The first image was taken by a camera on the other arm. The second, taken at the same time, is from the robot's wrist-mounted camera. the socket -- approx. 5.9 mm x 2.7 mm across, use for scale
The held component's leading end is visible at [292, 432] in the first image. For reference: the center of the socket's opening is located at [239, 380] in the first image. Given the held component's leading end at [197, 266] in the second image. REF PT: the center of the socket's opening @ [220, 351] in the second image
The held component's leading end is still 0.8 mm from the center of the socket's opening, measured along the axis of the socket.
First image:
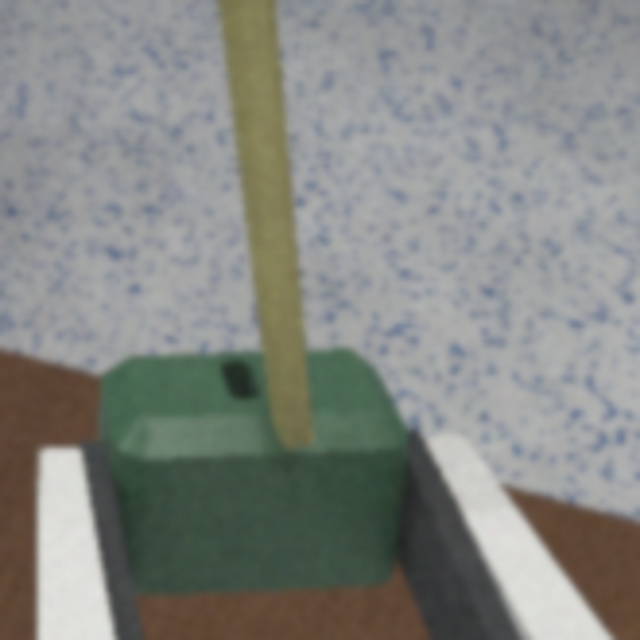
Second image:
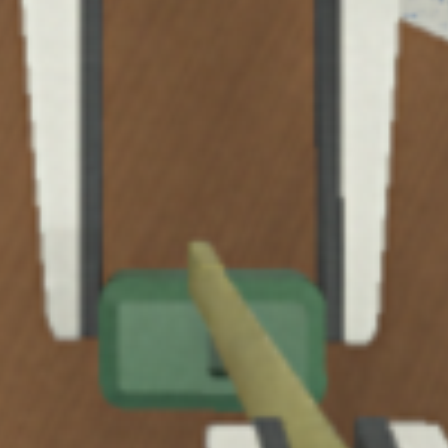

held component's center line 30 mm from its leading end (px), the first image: [254, 70]
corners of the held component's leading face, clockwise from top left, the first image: [270, 419], [299, 415], [316, 445], [285, 450]
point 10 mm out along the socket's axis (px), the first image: [245, 276]
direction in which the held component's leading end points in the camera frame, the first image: [0.14, 0.97, 0.22]
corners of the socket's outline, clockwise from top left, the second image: [208, 323], [233, 324], [233, 378], [208, 378]
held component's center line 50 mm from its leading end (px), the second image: [279, 411]
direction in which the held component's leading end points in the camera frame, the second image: [-0.03, -0.08, 1.00]
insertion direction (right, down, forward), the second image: [0.10, 0.07, 0.99]
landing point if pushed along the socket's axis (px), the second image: [197, 266]
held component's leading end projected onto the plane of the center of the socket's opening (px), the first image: [292, 441]
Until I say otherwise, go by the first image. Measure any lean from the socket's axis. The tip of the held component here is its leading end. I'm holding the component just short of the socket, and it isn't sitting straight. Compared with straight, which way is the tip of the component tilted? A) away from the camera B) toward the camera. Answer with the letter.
B
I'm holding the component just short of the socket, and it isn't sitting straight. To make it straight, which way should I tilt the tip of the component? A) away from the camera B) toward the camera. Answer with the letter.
A
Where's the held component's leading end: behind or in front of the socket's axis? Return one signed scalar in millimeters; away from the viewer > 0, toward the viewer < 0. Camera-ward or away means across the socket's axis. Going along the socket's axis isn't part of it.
-8
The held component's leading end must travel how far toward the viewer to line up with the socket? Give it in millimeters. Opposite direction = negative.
-8
